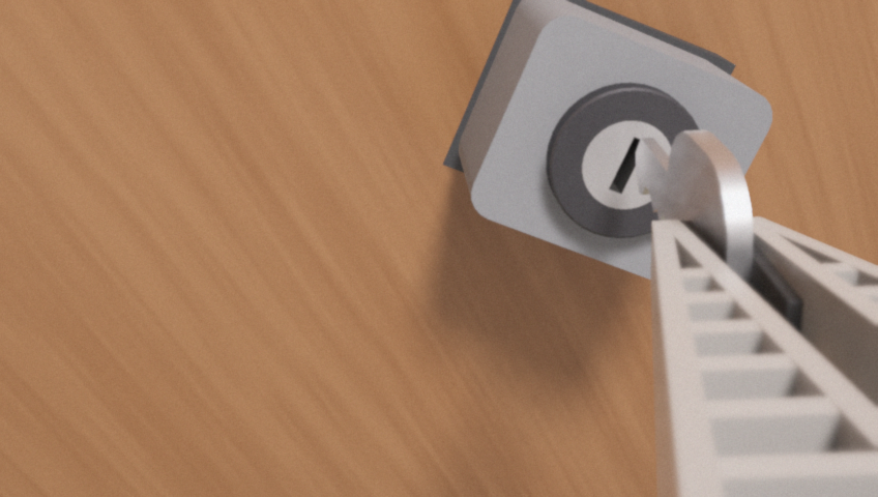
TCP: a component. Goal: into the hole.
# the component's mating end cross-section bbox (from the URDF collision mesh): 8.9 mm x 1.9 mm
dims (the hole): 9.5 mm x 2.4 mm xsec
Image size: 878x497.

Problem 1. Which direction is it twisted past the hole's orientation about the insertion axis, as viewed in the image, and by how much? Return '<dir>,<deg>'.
counterclockwise,25
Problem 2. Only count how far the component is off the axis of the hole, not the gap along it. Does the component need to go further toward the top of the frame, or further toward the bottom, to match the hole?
Further toward the bottom
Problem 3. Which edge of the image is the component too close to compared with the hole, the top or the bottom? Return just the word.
top
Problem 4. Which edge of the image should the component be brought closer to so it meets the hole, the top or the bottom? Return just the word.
bottom
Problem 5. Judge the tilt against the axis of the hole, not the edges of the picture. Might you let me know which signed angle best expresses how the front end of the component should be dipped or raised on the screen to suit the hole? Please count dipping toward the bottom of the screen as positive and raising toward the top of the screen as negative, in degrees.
+2°
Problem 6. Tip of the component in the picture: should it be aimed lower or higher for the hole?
lower
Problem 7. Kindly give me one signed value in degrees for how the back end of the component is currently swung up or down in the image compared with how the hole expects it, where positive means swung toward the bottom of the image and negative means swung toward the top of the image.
+2°
